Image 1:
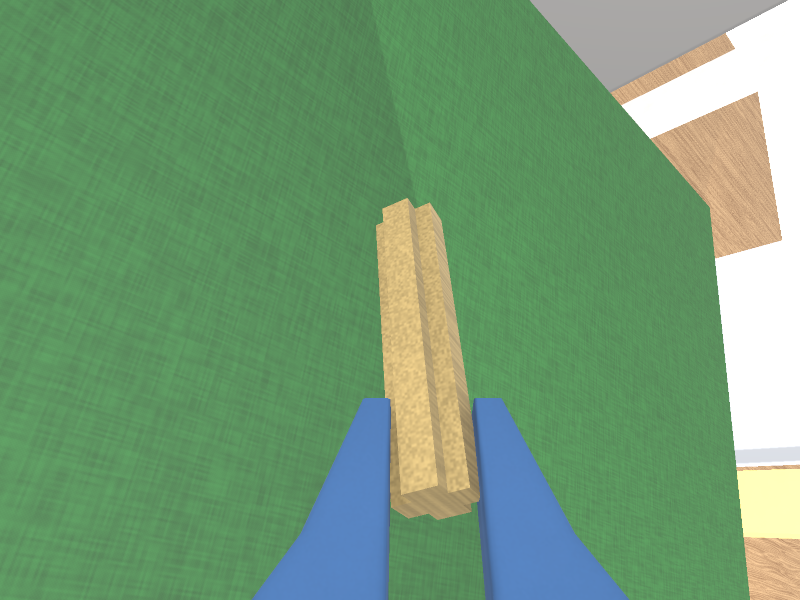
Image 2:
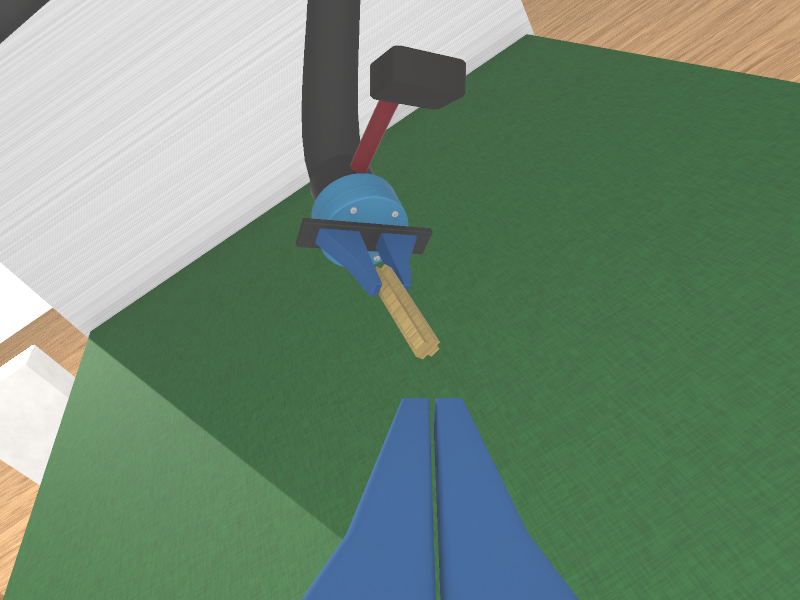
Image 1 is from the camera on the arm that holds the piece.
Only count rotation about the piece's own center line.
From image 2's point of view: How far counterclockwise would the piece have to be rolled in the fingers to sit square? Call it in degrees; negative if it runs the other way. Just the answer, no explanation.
26.4
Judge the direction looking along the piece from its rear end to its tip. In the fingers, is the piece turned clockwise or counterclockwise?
counterclockwise
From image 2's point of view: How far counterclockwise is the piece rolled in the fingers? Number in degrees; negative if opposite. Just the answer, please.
-26.4
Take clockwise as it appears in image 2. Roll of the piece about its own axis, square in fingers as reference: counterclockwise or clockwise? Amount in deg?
clockwise, 26.4 degrees
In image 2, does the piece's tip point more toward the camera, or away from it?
toward
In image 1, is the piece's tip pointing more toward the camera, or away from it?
away
